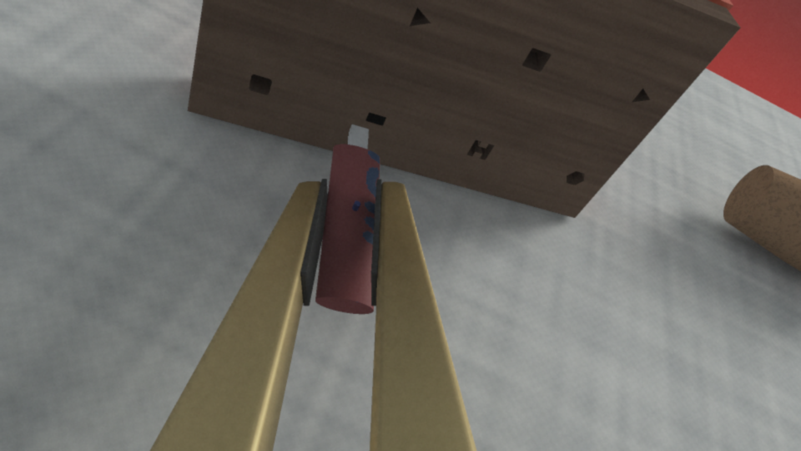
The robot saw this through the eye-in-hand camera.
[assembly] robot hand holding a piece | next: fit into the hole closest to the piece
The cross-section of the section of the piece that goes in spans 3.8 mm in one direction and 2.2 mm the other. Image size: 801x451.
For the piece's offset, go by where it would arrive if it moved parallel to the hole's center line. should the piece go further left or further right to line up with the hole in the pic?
further right
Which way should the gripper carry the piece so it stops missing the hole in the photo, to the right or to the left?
It should carry it to the right.
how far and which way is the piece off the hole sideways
4 mm left
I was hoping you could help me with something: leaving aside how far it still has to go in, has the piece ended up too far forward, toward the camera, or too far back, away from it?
forward
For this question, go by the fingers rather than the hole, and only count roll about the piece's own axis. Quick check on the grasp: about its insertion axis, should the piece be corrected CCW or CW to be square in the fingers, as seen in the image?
CCW
